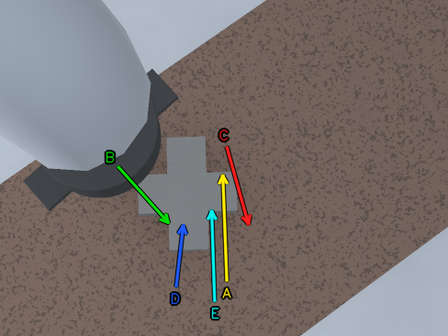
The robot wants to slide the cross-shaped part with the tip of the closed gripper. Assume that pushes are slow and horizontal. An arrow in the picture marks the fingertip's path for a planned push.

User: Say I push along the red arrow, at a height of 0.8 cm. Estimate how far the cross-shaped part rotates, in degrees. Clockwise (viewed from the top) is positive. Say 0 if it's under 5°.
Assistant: 44

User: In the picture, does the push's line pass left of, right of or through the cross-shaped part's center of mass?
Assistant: Right of it

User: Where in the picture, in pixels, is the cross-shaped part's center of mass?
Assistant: (187, 194)

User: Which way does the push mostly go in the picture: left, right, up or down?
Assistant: down

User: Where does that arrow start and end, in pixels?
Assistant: From (226, 147) to (248, 223)
